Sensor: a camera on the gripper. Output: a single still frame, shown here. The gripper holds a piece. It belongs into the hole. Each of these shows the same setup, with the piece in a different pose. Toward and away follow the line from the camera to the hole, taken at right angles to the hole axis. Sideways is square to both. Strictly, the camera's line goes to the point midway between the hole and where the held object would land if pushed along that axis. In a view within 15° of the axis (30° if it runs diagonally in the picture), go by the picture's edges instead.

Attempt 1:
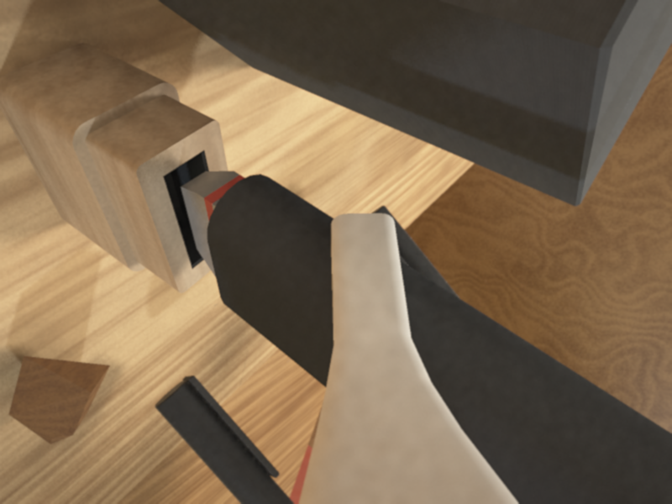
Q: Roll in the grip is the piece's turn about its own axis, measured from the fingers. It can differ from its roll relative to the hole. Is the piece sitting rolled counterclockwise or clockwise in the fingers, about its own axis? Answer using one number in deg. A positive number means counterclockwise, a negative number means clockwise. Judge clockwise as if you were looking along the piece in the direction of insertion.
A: 0
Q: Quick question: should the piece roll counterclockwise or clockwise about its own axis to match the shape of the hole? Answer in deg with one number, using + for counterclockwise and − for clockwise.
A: 0
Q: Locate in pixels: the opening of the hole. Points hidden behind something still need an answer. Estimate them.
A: (197, 213)
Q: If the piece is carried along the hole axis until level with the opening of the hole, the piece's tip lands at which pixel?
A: (192, 206)
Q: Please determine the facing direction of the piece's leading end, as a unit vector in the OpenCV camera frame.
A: [-0.76, -0.51, 0.39]

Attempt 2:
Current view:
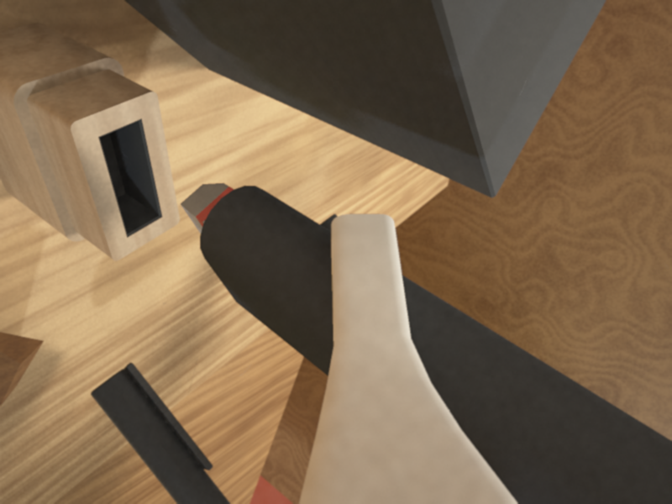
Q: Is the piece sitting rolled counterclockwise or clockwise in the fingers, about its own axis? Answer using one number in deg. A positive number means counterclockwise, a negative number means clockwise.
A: 13
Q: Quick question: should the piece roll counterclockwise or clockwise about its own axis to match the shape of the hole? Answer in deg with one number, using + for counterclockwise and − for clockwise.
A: -19
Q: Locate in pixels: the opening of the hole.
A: (133, 181)
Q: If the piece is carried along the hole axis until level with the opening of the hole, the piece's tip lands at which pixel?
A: (144, 181)
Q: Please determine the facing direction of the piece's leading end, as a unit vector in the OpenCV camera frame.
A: [-0.74, -0.47, 0.48]

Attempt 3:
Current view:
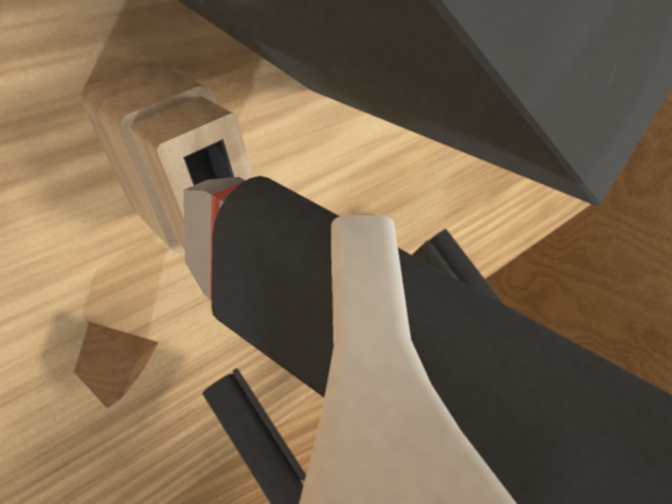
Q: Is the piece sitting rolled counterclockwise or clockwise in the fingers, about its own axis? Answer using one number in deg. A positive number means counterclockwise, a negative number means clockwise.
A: -14
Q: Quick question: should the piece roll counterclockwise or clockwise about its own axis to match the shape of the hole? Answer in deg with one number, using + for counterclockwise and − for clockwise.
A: 14
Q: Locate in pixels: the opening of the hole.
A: (219, 197)
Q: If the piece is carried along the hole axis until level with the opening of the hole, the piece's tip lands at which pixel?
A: (166, 196)
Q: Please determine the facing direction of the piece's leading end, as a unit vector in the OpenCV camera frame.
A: [-0.80, -0.46, 0.39]

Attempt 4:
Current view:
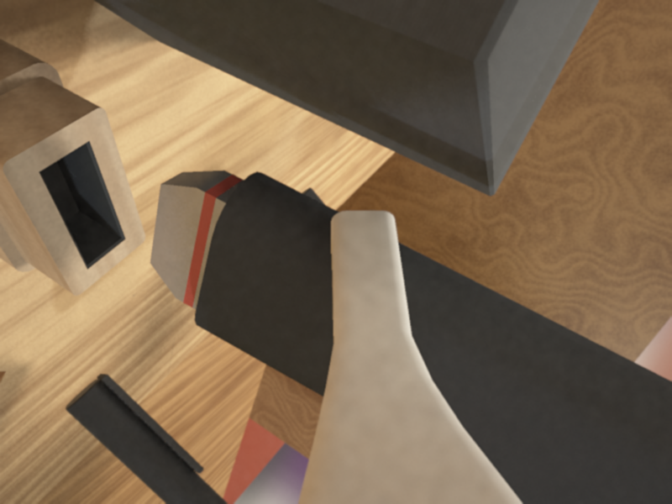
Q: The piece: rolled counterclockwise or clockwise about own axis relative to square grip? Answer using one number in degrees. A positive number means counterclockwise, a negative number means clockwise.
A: -17
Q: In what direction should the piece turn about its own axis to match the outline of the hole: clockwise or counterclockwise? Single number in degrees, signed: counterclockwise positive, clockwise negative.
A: 18
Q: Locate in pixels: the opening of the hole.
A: (88, 210)
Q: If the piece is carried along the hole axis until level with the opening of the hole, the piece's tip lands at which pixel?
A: (104, 182)
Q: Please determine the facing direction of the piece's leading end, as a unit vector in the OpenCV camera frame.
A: [-0.88, -0.46, 0.12]

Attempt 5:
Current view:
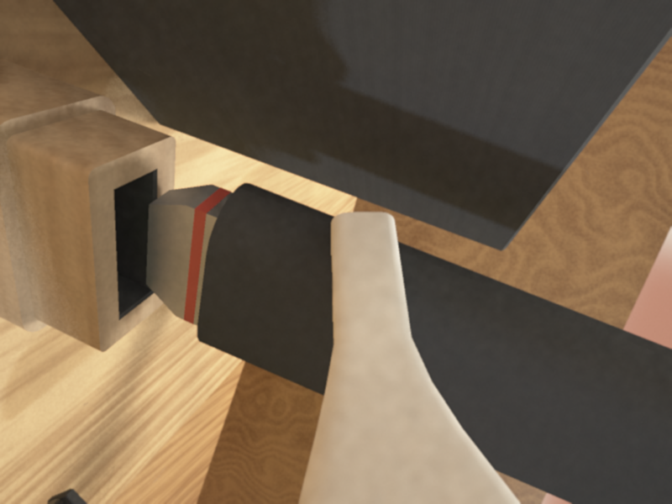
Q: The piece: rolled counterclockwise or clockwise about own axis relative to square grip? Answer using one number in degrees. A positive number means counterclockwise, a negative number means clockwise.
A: -15
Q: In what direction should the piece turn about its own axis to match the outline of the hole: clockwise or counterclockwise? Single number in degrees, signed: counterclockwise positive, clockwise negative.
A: -2
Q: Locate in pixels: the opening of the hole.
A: (137, 247)
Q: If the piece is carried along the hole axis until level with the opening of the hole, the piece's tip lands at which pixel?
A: (153, 236)
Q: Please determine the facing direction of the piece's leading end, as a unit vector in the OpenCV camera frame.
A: [-0.92, -0.37, 0.11]

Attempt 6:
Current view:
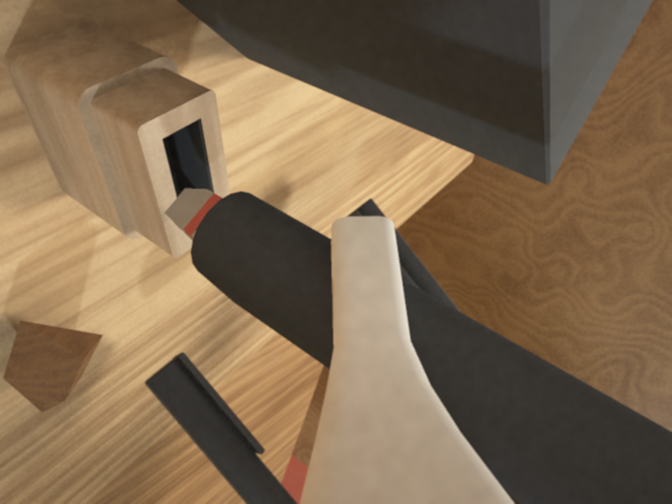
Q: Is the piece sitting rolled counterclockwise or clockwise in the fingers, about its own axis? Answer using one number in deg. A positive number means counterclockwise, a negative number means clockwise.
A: 21
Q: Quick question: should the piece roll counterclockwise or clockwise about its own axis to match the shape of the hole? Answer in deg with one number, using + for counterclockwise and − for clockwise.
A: -23
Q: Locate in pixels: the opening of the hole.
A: (193, 180)
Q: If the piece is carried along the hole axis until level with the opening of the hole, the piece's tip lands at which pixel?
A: (159, 199)
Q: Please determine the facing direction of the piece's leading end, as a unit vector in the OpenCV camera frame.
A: [-0.80, -0.46, 0.39]
